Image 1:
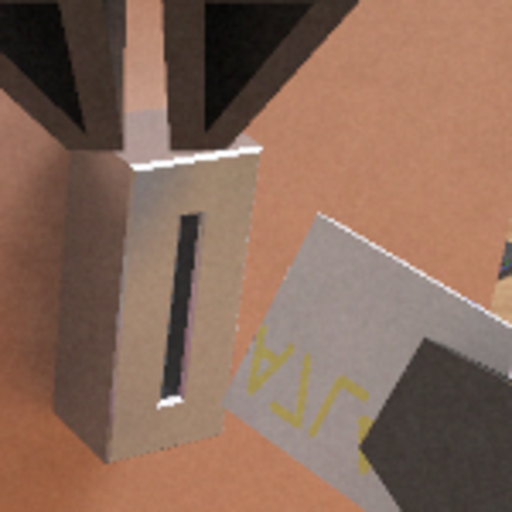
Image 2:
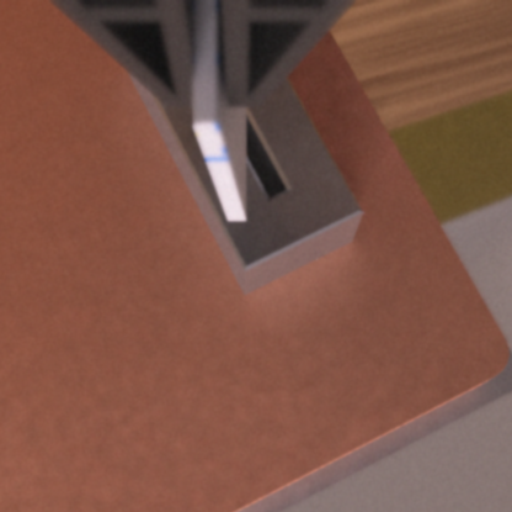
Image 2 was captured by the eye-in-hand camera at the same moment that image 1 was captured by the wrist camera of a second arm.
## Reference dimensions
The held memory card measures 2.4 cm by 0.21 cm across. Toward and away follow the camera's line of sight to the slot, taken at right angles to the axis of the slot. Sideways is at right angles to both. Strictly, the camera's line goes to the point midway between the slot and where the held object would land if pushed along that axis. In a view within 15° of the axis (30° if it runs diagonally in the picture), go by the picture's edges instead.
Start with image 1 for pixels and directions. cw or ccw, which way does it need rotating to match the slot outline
ccw
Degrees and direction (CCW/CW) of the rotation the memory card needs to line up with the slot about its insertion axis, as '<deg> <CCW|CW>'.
27 CCW
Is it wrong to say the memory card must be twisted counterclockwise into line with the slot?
No
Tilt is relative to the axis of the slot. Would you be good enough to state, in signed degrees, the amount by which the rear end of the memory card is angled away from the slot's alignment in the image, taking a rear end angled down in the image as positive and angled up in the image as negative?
-4°
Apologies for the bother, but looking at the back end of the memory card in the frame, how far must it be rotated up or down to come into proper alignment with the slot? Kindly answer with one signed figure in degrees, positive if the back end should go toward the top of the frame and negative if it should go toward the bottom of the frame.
-4°
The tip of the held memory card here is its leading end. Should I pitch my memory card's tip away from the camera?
Yes.
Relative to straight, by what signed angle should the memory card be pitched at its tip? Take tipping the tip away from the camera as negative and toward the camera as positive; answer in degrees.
-4°
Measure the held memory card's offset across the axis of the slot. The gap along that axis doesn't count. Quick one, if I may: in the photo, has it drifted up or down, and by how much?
Up, 6.7 mm
